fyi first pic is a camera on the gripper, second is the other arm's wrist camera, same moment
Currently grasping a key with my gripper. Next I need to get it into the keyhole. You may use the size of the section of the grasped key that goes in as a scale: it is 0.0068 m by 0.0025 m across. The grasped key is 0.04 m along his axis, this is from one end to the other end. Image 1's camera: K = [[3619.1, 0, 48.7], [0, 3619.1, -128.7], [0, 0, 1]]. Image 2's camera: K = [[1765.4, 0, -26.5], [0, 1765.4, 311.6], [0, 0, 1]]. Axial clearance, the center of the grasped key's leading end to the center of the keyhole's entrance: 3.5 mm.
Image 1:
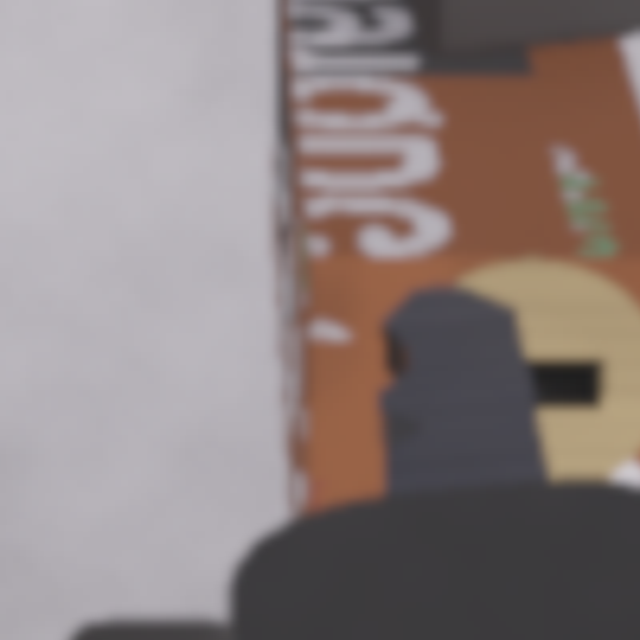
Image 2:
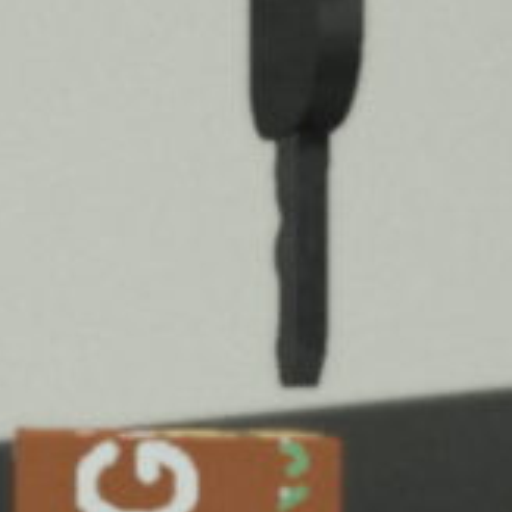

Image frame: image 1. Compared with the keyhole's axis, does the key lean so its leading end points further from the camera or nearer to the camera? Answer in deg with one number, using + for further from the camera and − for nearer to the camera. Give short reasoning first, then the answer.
Leading end at (438, 310)
20 mm back along its center line: (472, 528)
If it were straight, that would be at (472, 528)
The difference has a component of 0.0 px nearer to the camera
At about 21.77 px/mm, that's 0.0 / 21.77 = 0.0 mm
Its rear end leans asin(0.0 / 20) = 0° that way
Final answer: 0
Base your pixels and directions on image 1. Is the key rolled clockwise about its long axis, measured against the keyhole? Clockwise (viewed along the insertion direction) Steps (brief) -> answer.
Across its leading end, its midline runs from (415, 312) to (460, 308)
Matched to the keyhole, that would run from (415, 310) to (460, 310)
So it's rolled about 7° anticlockwise
Final answer: no
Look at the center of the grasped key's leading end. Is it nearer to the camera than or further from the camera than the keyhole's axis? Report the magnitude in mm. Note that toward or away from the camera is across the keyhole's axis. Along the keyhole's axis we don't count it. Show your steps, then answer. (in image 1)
Image 1: leading end at (438, 310), keyhole at (529, 383)
Image 2: leading end at (299, 388), keyhole at (236, 434)
Let g be the gap along the axis, d the offset away from image 1's camera, and s the offset to the right in image 1
s ≈ -3.5 mm
In image 1 it looks -4.0 mm out along the axis: 0.47 g + 0.89 d + 0.02 s = -4.0
In image 2 it looks 3.6 mm out along the axis: 1.0 g - 0.01 d - 0.03 s = 3.6
Solving: g = 3.4 mm, d = -6.2 mm
Final answer: 6.2 mm nearer
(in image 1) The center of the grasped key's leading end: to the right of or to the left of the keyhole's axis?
left
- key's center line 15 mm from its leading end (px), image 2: (301, 196)
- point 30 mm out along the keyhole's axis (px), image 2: (240, 37)
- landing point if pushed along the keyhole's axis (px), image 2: (298, 433)
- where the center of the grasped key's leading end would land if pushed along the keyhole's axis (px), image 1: (432, 277)
